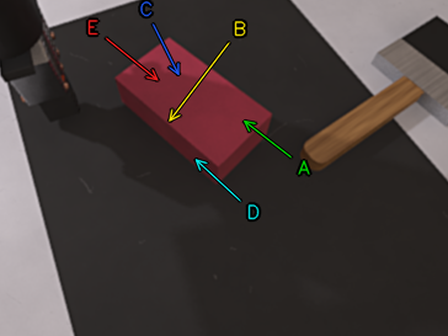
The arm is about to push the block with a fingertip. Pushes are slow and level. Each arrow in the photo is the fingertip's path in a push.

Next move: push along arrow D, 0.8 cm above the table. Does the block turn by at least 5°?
Yes.
